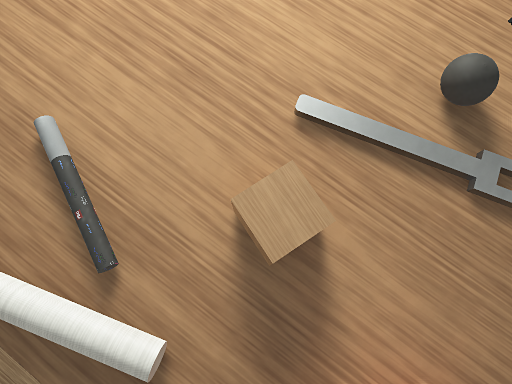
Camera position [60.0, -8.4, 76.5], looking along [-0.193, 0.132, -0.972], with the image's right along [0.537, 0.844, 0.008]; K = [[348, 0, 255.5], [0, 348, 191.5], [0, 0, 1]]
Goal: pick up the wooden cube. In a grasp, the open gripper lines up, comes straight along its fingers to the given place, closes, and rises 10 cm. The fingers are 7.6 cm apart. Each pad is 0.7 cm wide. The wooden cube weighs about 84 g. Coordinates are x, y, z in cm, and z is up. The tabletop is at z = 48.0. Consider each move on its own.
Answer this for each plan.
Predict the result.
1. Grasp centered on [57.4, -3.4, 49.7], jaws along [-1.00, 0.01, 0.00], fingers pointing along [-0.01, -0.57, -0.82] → It's held firmly, and lifts cleanly.
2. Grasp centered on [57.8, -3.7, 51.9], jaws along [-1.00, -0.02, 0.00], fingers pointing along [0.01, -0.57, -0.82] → It's held firmly, and lifts cleanly.
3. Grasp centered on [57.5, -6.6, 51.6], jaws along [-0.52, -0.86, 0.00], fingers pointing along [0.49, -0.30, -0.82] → A finger hits the wooden cube on the way in.
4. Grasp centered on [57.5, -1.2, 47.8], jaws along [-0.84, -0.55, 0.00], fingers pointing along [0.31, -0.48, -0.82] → A finger hits the table on the way in.
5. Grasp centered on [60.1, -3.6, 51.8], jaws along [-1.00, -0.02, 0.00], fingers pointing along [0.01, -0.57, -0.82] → A finger hits the wooden cube on the way in.
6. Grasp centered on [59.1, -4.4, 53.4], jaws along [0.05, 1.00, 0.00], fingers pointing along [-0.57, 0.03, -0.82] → It slips out as the fingers close.
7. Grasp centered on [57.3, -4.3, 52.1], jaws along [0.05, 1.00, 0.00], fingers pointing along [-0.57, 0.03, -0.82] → It's held firmly, and lifts cleanly.
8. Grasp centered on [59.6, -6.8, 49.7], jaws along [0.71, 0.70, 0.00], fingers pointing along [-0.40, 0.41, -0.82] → It slips out as the fingers close.
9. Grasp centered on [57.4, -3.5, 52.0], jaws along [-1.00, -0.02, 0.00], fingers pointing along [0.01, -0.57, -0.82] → It's held firmly, and lifts cleanly.
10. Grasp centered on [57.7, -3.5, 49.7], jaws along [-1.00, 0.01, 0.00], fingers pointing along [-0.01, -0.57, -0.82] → It's held firmly, and lifts cleanly.
